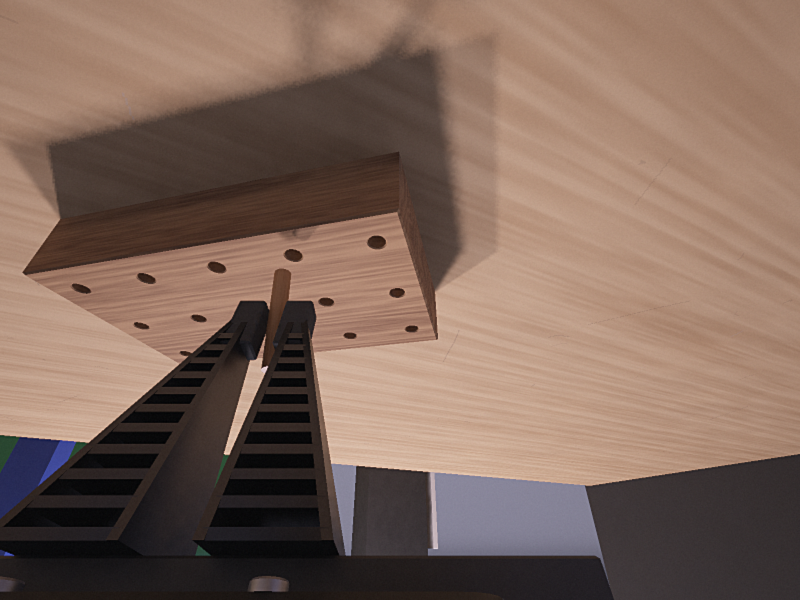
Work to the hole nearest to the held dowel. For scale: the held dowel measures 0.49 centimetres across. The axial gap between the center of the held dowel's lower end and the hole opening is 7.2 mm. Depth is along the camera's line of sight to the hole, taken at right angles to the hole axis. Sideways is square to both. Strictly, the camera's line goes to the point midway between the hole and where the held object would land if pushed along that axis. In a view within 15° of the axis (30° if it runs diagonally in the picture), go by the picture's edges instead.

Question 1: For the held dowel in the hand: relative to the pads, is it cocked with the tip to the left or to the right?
left
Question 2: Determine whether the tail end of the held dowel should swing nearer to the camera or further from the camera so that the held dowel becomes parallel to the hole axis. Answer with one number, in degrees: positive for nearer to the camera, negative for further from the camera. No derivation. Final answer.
-2
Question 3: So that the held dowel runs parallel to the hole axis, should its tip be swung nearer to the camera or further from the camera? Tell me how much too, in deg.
nearer, 2 degrees
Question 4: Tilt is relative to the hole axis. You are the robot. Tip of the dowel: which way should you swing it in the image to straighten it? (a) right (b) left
a
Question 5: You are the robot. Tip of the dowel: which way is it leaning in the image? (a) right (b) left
b
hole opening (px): (293, 255)
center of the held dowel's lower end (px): (282, 273)
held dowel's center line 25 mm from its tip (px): (273, 349)
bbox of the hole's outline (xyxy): [284, 249, 302, 261]
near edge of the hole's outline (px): (294, 250)
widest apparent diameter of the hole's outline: 18 px
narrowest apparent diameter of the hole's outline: 11 px
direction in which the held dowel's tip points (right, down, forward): [-0.08, -0.83, 0.55]
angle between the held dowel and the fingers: 15 degrees
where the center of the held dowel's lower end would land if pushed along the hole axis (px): (286, 255)
